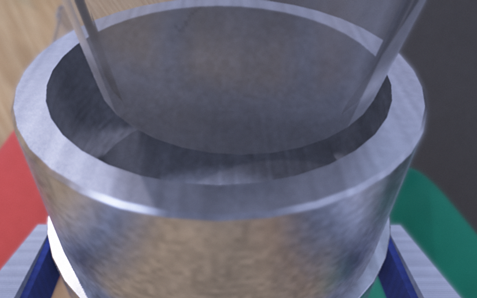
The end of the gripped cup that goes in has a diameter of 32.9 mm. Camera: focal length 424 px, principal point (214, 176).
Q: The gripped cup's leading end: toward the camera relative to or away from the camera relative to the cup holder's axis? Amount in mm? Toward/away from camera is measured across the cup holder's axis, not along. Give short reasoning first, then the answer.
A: Leading end at (236, 57), cup holder at (218, 69)
Gap along the axis ≈ 1.4 mm
Pushed straight in, it lands at (236, 68)
Its miss has a component of 1.4 px away from the camera
Scale that way ≈ 4.08 px/mm
Offset = 1.4 / 4.08 = 0.3 mm
Final answer: away, 0.3 mm

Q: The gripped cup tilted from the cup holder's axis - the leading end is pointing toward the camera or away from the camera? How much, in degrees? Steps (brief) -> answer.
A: If it were straight, the gripped cup would be seen about 63° from end-on
It's seen about 58° from end-on
Its back end leans 63 - 58 = 5° toward the camera, so its leading end points away from the camera
Final answer: away, 5°

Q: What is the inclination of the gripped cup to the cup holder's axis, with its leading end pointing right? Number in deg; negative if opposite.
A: 0

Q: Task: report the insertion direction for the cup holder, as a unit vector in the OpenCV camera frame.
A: [0.01, 0.73, 0.68]

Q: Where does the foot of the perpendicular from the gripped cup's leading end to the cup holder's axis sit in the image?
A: (218, 58)

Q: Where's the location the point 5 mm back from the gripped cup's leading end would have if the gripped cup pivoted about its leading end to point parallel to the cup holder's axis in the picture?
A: (237, 16)
